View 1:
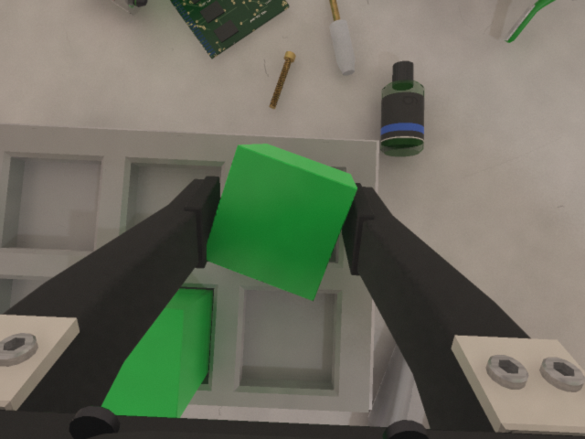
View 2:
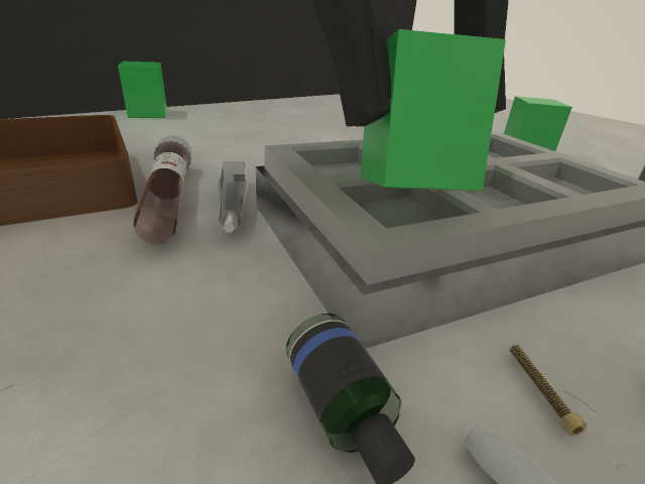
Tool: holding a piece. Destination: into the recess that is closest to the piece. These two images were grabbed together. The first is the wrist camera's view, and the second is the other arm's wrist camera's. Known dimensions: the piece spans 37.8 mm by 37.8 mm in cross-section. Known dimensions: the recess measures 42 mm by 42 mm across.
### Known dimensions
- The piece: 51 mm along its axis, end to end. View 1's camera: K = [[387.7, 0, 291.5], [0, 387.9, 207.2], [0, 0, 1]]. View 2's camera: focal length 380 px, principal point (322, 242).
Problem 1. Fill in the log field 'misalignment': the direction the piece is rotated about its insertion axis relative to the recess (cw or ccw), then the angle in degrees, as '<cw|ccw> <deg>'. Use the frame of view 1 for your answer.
cw 18
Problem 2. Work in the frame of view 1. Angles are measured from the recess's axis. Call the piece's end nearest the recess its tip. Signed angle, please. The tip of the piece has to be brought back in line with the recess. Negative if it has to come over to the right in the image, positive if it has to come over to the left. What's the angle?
7°
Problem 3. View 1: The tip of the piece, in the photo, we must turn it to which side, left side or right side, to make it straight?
left
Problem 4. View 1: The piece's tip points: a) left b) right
b
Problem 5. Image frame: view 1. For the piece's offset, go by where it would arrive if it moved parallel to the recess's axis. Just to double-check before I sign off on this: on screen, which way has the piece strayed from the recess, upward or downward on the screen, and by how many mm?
Upward, 5.9 mm
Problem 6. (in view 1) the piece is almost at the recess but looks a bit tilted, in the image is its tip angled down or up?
its tip is angled up.
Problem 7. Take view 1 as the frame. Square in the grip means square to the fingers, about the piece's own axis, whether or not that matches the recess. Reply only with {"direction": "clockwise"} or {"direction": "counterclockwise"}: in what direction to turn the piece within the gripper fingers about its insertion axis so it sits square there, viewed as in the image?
{"direction": "counterclockwise"}
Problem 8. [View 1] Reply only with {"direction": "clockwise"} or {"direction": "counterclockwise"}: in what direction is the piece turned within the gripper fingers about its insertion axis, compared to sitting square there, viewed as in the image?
{"direction": "clockwise"}
